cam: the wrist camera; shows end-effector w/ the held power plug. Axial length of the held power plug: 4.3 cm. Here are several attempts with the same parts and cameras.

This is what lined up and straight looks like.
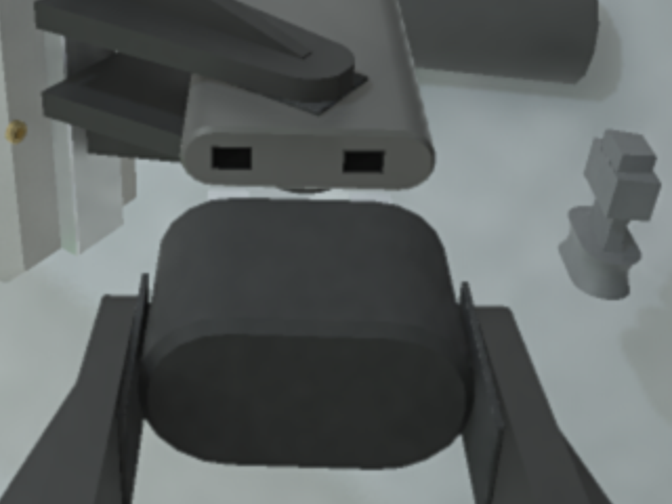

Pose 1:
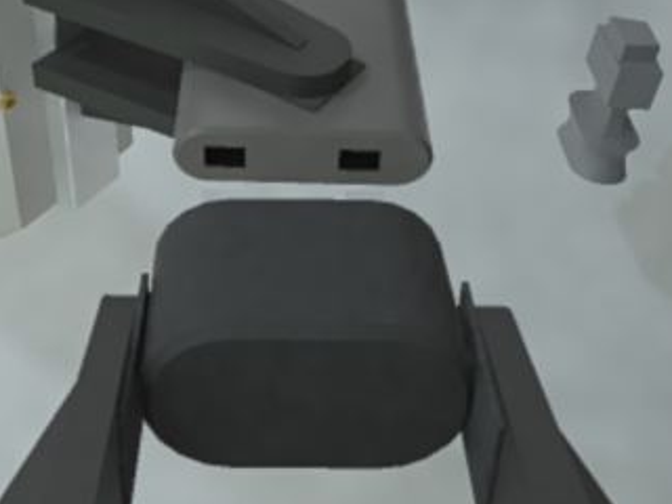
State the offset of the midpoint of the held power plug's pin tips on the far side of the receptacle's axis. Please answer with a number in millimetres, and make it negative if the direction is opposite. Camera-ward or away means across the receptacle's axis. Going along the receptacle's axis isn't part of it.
0.0
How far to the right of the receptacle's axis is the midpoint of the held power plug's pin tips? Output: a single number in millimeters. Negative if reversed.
0.0
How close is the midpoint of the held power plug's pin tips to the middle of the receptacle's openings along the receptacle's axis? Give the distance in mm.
9.4 mm

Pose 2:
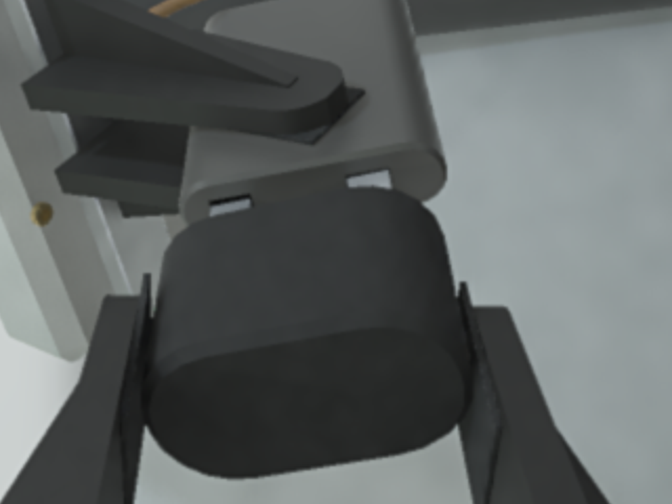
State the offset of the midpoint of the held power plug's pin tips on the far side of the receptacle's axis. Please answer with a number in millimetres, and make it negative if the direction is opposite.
0.0
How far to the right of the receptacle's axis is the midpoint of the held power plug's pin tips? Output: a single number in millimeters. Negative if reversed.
+0.1
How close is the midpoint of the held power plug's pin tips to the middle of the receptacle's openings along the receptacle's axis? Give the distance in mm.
0.3 mm
